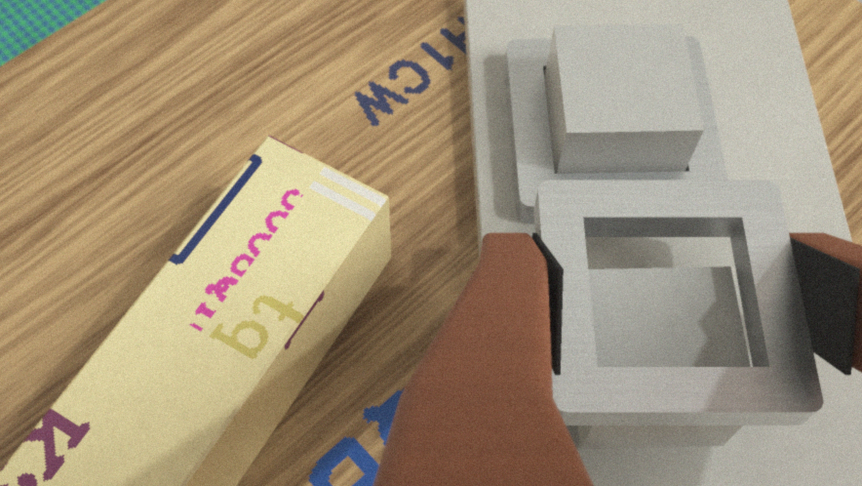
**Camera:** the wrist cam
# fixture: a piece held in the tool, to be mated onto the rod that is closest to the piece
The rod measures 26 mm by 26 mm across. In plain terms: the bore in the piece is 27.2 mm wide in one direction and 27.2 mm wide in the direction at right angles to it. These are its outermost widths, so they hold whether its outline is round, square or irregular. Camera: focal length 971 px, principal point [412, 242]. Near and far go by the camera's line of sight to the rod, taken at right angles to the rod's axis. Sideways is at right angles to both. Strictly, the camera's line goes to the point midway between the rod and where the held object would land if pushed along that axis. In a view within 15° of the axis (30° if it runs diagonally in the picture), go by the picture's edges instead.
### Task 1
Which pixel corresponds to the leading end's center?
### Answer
[662, 306]

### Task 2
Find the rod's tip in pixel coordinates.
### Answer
[667, 336]

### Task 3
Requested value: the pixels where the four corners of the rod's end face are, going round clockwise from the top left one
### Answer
[582, 269], [730, 266], [759, 409], [599, 412]

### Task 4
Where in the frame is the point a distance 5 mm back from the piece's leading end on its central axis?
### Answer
[669, 294]

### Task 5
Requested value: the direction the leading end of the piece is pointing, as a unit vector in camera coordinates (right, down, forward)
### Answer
[0.00, 0.47, 0.88]

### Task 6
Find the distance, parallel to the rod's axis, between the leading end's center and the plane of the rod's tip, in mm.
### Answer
0.2 mm

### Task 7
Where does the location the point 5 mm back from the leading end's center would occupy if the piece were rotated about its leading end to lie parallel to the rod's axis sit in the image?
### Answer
[669, 294]

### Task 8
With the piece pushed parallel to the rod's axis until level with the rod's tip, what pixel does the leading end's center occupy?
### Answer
[662, 307]

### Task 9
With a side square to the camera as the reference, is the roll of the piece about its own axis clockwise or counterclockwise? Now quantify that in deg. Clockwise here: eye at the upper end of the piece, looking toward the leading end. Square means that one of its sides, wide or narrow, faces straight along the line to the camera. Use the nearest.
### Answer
32.0° counterclockwise

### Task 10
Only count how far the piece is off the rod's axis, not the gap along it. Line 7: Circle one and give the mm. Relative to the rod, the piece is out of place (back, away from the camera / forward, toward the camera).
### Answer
Back, away from the camera, 4.5 mm

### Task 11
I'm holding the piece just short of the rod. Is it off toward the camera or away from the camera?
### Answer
It's off away from the camera.

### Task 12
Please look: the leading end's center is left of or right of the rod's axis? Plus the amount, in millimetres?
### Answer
3.2 mm left

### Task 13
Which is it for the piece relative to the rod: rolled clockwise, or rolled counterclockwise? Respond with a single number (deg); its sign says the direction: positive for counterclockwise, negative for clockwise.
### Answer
-1.3
